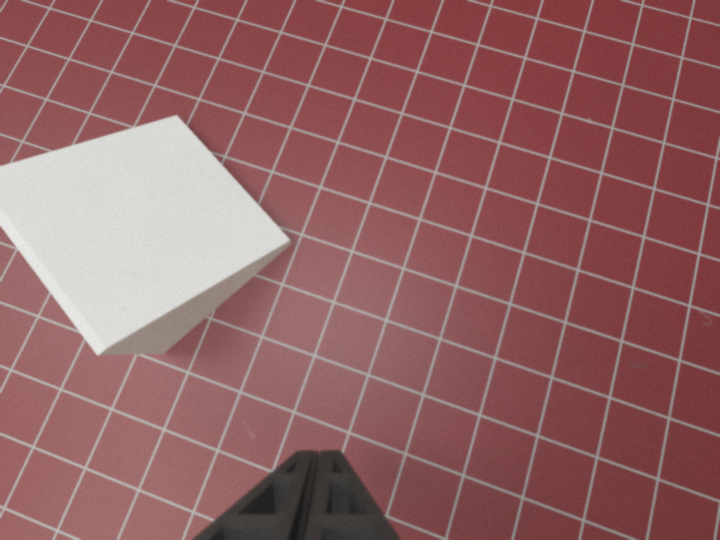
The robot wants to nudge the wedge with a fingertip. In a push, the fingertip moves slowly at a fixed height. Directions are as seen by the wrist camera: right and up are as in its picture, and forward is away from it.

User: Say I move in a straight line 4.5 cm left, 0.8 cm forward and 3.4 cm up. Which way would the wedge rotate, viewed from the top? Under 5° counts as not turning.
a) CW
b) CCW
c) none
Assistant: a
